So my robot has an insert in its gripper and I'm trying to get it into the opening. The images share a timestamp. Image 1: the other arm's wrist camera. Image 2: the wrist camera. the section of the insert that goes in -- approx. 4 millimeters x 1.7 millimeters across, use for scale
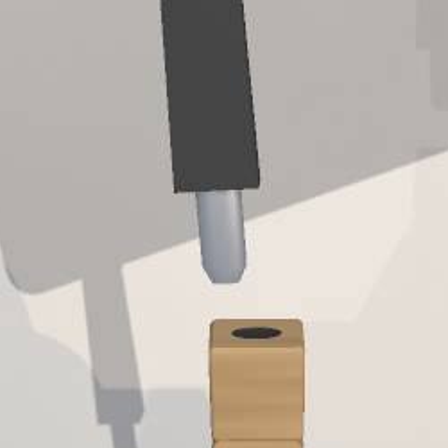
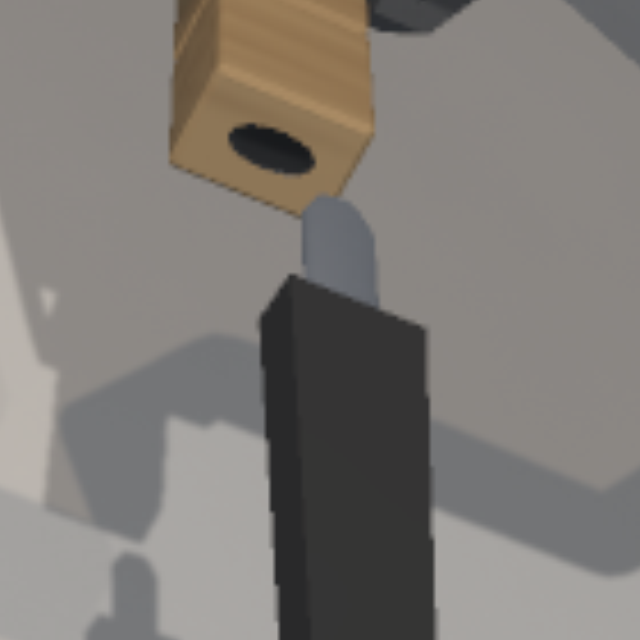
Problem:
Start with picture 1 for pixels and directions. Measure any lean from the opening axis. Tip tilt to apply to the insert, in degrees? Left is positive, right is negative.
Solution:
+3°
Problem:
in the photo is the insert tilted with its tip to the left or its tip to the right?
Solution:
right
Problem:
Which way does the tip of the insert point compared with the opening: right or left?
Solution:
Right
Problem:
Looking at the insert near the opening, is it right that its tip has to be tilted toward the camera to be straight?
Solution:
No
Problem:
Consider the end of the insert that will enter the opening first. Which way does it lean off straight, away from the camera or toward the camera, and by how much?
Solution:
Toward the camera, 6°
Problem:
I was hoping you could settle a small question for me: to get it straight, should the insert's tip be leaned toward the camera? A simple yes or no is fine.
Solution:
No
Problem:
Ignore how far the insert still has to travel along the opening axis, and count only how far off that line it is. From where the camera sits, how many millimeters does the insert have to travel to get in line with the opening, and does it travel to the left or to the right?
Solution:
2.7 mm, to the right
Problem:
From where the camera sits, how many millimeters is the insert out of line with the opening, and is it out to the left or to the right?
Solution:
2.7 mm, to the left
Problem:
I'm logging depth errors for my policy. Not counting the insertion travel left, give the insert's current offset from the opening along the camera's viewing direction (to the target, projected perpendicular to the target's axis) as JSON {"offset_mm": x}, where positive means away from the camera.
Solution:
{"offset_mm": -1.7}
